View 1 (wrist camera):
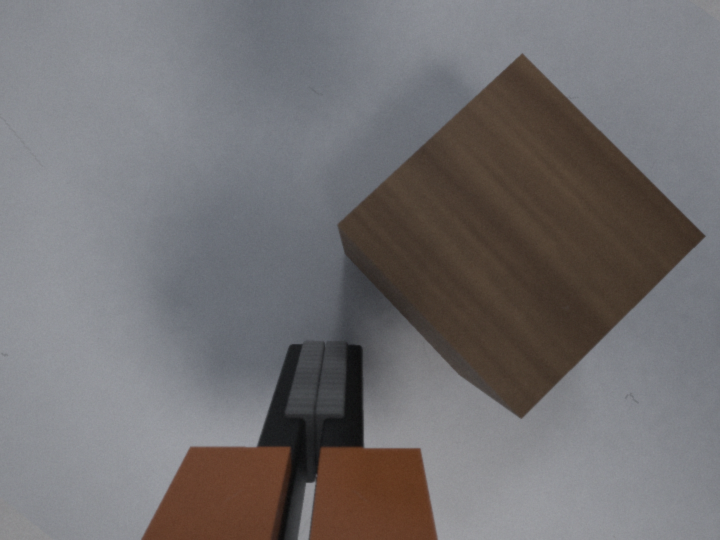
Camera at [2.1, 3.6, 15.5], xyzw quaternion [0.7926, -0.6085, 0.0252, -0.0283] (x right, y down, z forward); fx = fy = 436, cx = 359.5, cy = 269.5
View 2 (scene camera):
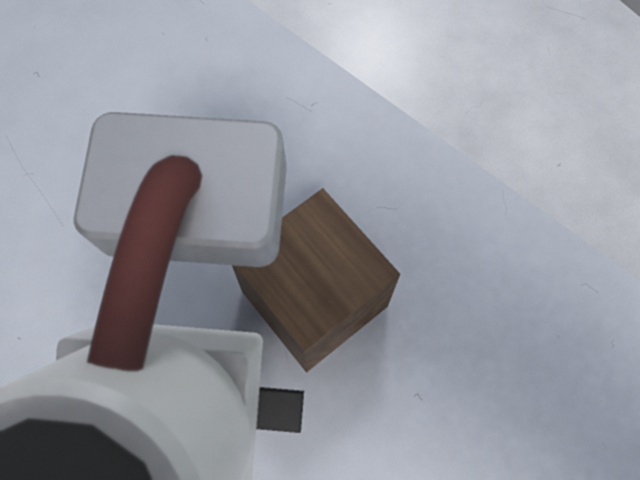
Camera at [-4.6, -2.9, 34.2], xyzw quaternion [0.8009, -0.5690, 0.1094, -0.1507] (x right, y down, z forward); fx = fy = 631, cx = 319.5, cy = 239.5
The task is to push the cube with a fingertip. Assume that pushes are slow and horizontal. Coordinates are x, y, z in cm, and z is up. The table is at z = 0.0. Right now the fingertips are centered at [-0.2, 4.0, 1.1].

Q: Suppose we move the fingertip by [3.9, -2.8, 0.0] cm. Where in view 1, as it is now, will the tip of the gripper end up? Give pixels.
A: [440, 276]

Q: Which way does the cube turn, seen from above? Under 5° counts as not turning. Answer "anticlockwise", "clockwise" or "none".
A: none
